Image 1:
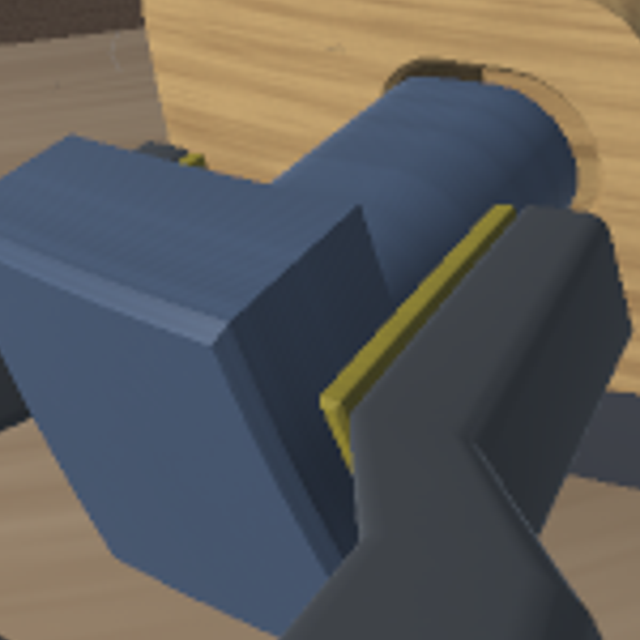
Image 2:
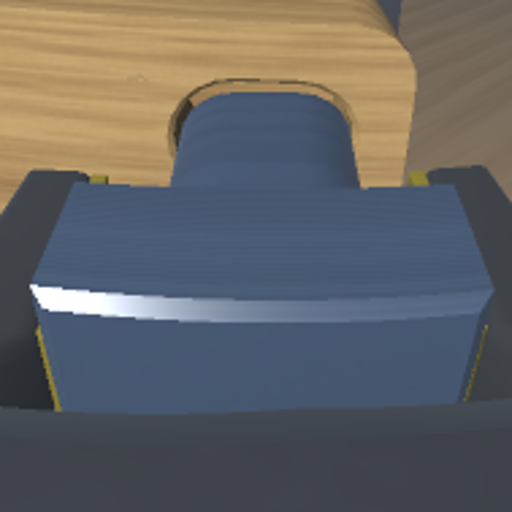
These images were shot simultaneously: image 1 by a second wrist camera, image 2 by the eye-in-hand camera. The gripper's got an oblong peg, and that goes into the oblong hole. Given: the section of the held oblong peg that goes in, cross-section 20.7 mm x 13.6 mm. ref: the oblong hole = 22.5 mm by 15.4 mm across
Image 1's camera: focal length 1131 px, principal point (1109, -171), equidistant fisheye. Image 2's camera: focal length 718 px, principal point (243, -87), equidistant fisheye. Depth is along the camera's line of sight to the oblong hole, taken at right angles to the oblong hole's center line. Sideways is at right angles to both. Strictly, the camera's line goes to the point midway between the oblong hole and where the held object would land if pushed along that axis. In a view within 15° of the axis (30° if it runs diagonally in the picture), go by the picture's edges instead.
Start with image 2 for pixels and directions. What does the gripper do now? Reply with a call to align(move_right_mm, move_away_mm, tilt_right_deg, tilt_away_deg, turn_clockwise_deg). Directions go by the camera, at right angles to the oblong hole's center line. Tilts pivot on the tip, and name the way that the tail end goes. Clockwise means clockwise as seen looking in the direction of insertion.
align(-0.3, 0.9, 2, -3, 3)
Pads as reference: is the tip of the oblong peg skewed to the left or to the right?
right
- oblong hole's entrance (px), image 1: (485, 152)
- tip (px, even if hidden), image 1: (482, 145)
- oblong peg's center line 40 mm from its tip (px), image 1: (196, 425)
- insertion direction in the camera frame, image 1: [0.00, -0.18, 0.98]
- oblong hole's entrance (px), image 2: (263, 141)
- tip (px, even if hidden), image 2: (265, 136)
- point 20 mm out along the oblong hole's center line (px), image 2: (268, 234)
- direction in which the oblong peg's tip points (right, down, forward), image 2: [0.03, -0.23, 0.97]
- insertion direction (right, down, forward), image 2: [0.00, -0.18, 0.98]
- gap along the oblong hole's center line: 1 mm
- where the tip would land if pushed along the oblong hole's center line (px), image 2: (265, 134)
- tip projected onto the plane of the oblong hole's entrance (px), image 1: (485, 142)
